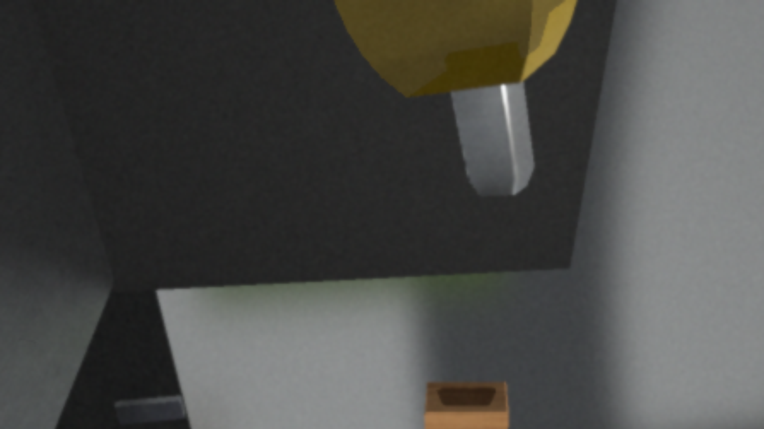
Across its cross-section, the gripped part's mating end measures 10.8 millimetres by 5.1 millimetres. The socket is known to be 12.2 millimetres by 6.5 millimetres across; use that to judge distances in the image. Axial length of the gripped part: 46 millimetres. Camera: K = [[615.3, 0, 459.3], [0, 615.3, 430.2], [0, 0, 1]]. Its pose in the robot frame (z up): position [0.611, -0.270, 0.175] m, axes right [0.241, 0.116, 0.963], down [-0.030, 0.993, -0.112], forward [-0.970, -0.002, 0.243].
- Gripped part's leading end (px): [500, 190]
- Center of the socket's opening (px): [466, 396]
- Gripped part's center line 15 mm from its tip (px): [483, 88]
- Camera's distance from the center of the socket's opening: 12.6 cm
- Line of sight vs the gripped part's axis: 70 degrees
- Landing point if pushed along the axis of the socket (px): [493, 395]
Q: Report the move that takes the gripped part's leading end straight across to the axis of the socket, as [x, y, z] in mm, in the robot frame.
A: [-1.1, -0.4, -5.3]
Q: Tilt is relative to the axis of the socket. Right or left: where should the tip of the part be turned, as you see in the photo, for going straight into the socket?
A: left
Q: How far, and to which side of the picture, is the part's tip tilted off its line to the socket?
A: 12° to the right
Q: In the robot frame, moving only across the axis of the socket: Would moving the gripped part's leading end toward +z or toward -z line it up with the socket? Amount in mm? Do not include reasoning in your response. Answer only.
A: 5.3 mm -z
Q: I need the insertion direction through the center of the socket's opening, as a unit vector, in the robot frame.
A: [-0.66, 0.75, 0.08]
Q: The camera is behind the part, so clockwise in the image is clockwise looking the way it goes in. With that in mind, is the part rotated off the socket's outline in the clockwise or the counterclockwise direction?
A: It's rotated off in the clockwise direction.
